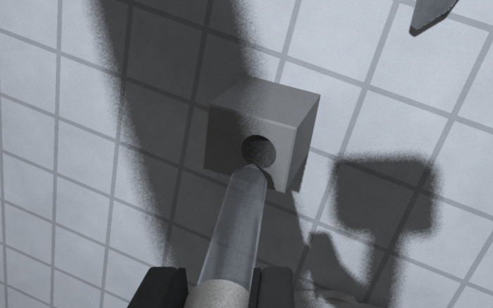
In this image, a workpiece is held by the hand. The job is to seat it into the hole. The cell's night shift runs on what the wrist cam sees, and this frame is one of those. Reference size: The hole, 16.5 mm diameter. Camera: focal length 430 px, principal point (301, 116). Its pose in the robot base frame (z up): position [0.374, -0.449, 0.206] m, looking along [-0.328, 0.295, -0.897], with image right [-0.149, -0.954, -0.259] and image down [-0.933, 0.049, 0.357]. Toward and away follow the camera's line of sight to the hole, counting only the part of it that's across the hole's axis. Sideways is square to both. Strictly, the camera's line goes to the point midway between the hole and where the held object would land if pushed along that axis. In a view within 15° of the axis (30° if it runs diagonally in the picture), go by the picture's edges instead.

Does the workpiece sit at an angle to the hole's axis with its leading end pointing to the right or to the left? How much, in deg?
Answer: 12° left

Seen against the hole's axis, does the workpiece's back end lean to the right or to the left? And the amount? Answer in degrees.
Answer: 12° right

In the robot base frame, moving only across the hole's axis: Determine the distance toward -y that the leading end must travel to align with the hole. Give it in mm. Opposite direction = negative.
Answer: 3.9

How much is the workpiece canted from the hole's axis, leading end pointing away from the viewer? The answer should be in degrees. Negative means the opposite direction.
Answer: 9

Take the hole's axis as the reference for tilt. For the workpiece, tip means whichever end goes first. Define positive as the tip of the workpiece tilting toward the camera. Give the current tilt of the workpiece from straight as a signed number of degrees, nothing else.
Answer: -9

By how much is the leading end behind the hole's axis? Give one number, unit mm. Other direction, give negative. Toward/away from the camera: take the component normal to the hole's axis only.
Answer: 7.7

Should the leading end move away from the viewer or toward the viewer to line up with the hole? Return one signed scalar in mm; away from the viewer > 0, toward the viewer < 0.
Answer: -7.7

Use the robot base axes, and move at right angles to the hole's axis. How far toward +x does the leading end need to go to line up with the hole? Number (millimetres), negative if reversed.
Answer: 6.9

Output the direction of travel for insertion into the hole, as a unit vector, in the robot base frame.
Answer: [0.00, 0.00, -1.00]

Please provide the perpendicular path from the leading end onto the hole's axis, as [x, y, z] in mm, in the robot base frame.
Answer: [6.9, -3.9, 0.0]

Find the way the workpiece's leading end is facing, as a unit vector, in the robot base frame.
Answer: [0.03, 0.26, -0.97]
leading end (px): (252, 167)
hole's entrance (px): (258, 151)
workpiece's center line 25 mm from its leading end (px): (245, 197)
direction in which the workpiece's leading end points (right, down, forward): [0.00, -0.36, 0.93]
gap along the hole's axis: 1.6 mm
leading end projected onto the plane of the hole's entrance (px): (253, 165)
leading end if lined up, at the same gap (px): (257, 153)
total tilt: 15°
